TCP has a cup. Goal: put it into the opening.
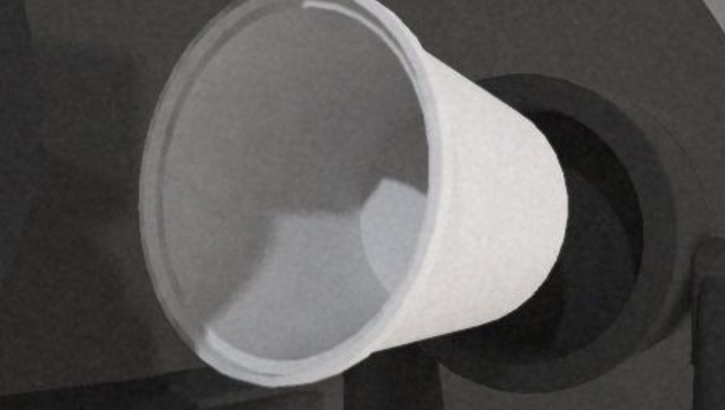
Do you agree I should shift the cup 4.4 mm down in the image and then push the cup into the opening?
Not yet. Swing the cup's tail end 6 deg down in the image, pivoting on its leading end. Then make that move, and slide it straight in.
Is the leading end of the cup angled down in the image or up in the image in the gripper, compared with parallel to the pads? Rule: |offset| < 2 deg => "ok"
down
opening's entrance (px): (503, 234)
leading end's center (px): (451, 211)
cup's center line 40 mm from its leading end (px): (278, 183)
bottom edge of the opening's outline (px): (514, 365)
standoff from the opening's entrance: 19.2 mm
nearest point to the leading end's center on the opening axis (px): (448, 240)
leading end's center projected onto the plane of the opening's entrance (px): (506, 209)
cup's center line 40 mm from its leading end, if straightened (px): (277, 220)
